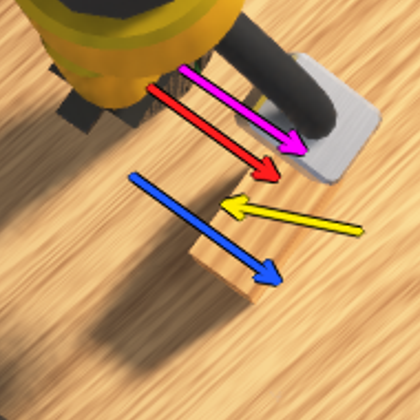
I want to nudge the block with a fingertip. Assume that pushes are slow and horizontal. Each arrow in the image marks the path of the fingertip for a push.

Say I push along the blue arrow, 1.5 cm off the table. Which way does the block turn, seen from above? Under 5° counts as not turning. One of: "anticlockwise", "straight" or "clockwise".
anticlockwise
